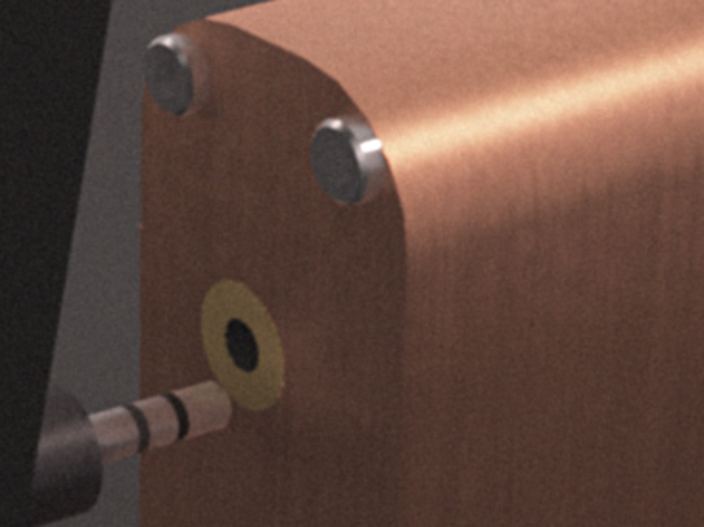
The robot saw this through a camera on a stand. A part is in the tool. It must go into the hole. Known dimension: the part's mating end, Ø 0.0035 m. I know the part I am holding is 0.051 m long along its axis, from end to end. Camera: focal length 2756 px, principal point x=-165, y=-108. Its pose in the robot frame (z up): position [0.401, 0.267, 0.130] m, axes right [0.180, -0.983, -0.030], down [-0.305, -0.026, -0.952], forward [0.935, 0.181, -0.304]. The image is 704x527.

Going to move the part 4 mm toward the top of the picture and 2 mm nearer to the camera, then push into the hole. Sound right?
Yes. It's already straight, so go ahead.
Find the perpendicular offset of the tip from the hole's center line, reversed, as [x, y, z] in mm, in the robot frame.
[0.3, 0.3, 3.9]
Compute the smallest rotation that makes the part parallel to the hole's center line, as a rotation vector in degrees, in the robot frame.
[-2, -1, 0]
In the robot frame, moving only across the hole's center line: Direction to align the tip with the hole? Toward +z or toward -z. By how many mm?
+z, 4 mm
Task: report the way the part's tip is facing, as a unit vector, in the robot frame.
[0.65, -0.76, -0.04]
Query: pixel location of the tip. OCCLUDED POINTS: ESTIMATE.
x=220, y=403
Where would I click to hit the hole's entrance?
x=242, y=345
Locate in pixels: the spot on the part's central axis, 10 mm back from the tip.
x=109, y=435
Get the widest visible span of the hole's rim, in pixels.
57 px
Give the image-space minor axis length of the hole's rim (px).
31 px
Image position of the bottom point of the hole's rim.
x=251, y=372
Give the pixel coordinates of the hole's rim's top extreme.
x=232, y=318
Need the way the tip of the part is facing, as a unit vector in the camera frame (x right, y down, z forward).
[0.86, -0.14, 0.48]
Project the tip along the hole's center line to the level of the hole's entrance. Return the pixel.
x=244, y=395
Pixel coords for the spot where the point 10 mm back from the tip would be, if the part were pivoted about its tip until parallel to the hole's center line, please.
x=109, y=440
